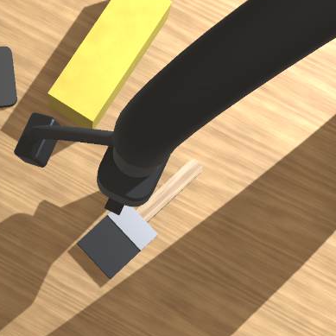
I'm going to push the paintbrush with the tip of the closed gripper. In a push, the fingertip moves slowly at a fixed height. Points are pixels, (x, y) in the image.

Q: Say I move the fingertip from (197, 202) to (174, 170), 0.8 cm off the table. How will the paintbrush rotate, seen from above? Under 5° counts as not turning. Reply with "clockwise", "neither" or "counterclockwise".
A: counterclockwise
